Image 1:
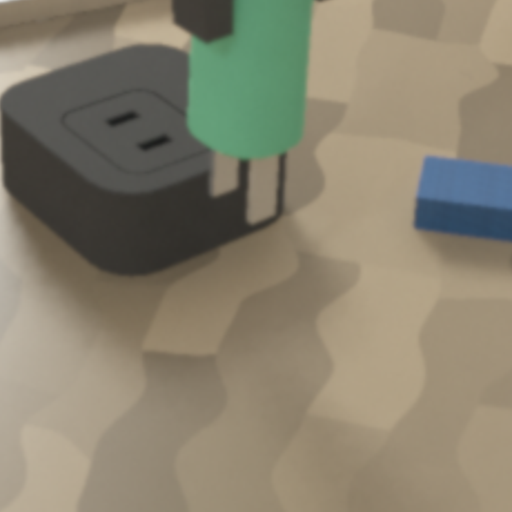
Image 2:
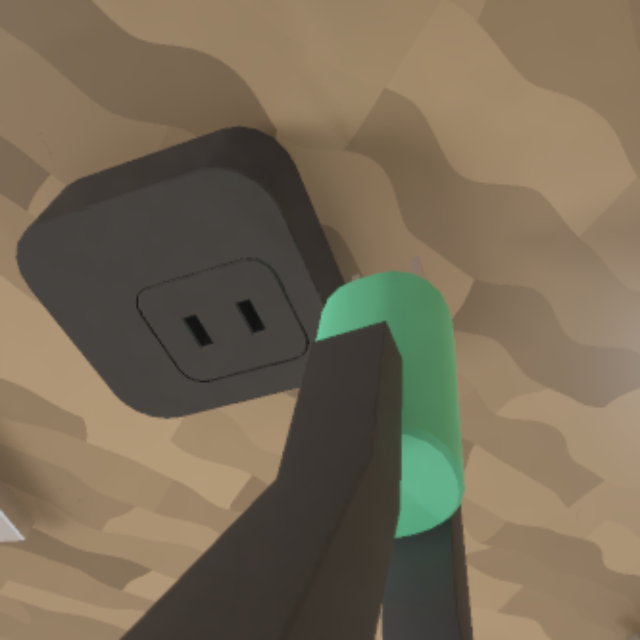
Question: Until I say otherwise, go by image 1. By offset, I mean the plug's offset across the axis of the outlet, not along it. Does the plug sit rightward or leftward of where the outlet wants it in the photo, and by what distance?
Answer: Rightward, 23 mm
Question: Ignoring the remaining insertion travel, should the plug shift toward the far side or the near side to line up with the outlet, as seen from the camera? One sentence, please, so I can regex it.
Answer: It should shift toward the far side.
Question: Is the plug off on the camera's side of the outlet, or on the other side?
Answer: the camera's side
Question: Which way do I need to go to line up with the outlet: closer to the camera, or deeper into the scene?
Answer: Deeper into the scene.
